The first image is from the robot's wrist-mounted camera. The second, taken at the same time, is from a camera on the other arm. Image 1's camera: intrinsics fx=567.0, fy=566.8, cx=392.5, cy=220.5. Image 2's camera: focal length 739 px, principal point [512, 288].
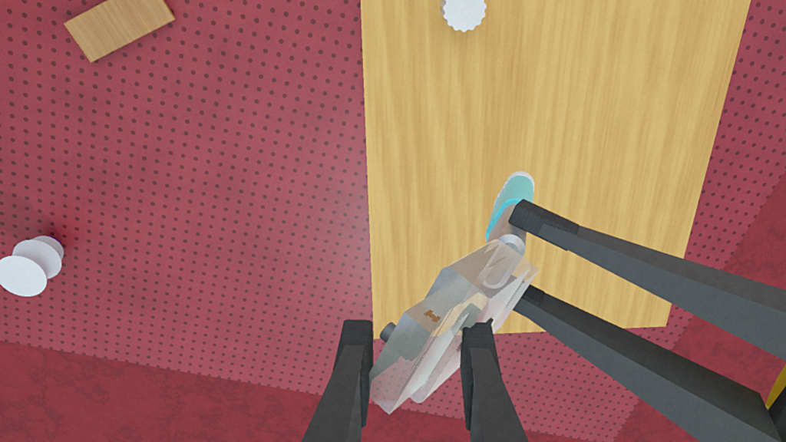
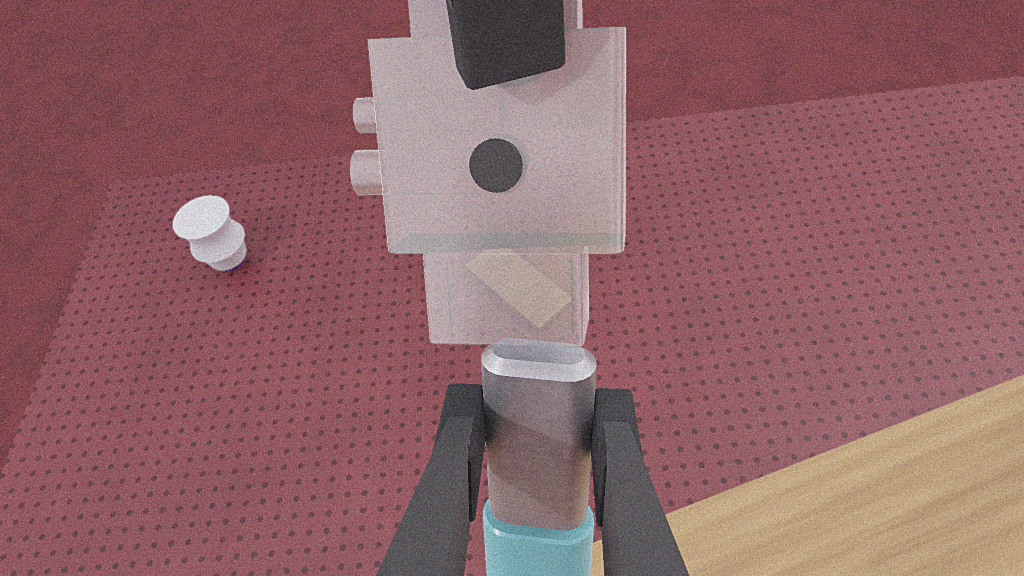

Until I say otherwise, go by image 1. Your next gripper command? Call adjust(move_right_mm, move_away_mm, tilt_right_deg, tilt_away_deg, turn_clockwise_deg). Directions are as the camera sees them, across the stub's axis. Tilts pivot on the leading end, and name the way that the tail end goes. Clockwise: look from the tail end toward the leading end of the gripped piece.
adjust(-1.1, -4.7, 17, 2, 0)

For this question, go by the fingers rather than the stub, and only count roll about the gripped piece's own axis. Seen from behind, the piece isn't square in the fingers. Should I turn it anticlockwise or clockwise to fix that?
anticlockwise

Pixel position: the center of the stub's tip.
[500, 264]

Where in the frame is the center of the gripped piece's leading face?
[500, 285]

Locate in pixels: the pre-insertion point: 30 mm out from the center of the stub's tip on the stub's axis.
[493, 302]

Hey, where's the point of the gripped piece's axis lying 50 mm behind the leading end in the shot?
[423, 343]

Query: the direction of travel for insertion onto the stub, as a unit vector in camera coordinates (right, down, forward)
[0.24, -0.28, 0.93]

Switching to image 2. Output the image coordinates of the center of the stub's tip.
[538, 351]

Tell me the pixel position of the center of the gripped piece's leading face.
[512, 330]

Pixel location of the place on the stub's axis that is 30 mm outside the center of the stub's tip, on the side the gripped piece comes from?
[538, 194]

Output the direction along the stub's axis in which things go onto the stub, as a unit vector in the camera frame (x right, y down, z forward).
[0.02, 0.82, 0.57]

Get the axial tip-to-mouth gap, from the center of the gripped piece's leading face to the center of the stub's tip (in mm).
6.2 mm

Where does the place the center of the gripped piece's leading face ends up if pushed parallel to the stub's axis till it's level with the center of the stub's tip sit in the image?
[512, 358]

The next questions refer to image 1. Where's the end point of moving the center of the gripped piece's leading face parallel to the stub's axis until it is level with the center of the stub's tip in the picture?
[501, 278]

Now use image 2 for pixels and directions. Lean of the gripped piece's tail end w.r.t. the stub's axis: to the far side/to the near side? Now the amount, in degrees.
far side, 17°
